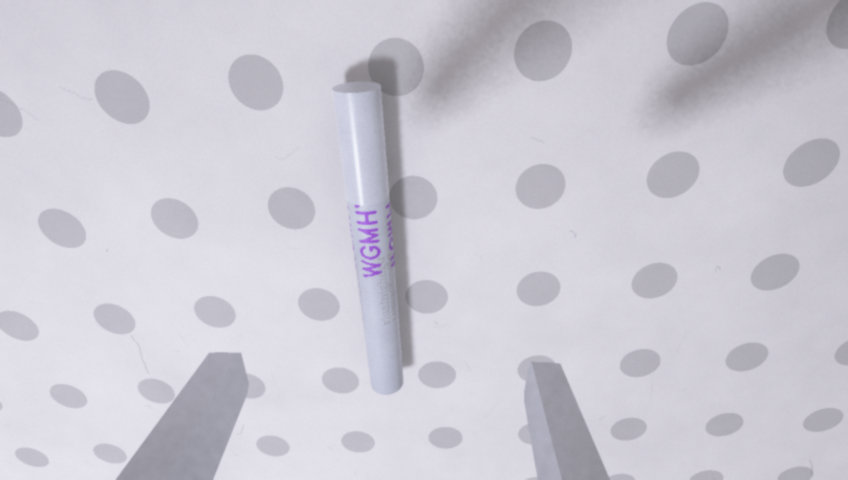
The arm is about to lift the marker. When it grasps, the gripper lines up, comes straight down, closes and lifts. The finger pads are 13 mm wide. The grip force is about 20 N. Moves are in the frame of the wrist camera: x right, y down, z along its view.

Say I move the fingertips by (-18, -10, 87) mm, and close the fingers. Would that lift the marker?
Yes
